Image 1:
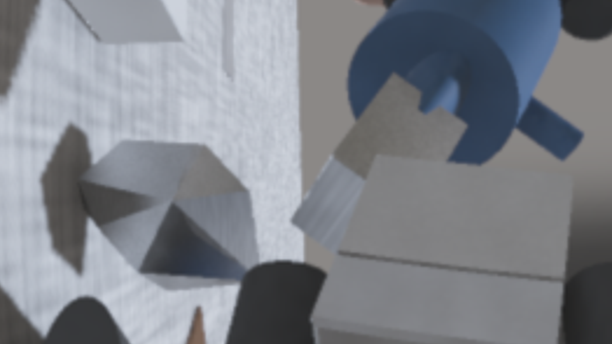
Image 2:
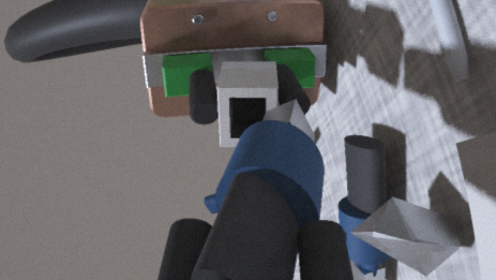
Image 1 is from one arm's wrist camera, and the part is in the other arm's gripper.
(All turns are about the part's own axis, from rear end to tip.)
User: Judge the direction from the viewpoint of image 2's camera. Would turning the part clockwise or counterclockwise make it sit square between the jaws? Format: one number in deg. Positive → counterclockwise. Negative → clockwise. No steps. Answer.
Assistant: -30

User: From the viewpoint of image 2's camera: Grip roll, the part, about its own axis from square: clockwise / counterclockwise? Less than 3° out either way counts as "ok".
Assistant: Counterclockwise

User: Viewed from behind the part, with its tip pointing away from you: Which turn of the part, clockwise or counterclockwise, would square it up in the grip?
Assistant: Clockwise
